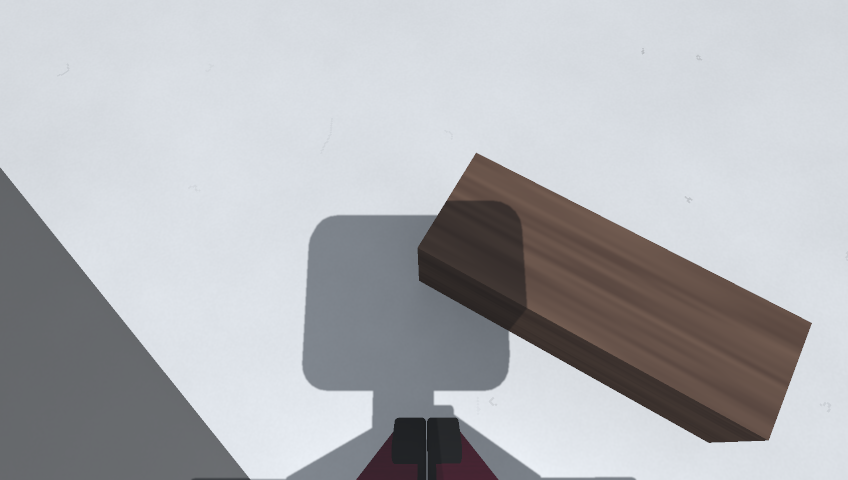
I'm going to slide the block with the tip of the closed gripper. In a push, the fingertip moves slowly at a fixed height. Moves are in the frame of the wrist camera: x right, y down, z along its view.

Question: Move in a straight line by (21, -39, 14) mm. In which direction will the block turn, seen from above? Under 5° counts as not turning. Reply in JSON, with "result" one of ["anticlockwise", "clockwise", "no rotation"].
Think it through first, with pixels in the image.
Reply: The push goes from (426, 449) to (512, 266).
In the image, it goes mostly up.
The center of mass is at (593, 299).
The push's line passes left of the center of mass.
Pushing up, left of the center of mass, turns it clockwise.
Answer: {"result": "clockwise"}

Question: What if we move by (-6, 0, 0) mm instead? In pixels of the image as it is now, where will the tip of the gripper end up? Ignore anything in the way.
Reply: (399, 449)

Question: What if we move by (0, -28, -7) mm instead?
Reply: (426, 323)
